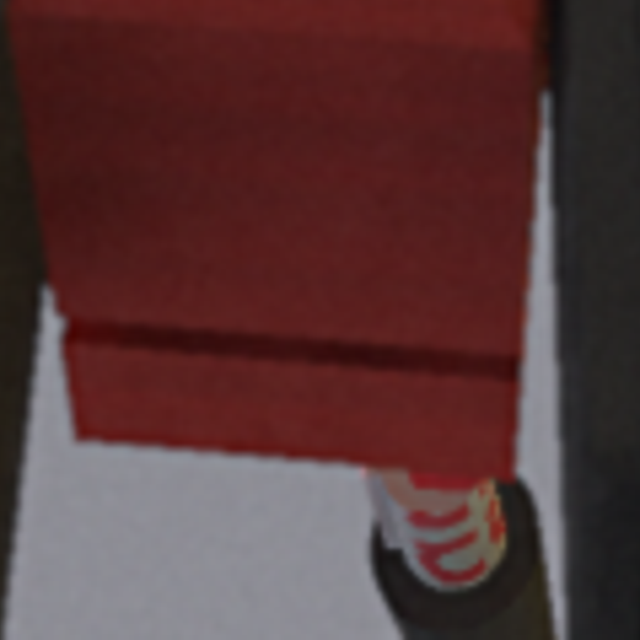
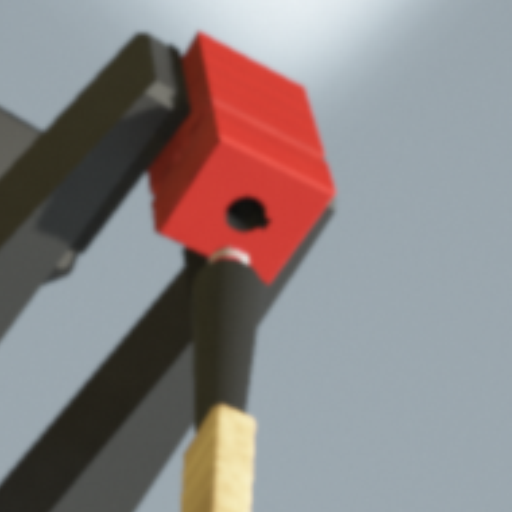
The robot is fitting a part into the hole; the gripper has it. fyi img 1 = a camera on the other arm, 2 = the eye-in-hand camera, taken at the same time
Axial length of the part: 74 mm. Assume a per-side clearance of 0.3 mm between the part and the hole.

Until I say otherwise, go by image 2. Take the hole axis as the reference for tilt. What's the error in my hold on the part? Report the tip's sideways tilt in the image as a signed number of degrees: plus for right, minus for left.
7°
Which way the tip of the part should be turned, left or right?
It should be turned to the left.
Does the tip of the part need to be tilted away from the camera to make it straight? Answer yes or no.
no
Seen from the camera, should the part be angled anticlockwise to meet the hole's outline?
No
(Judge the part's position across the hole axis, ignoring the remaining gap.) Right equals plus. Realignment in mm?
2.6 mm
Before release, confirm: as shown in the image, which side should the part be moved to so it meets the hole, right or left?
Right
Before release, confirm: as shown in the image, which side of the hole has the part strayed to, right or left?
Left
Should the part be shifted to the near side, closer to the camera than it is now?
No
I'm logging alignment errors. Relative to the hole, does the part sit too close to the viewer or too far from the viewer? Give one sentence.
It sits too close to the viewer.
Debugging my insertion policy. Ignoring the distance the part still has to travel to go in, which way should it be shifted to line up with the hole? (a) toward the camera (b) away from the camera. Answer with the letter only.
b
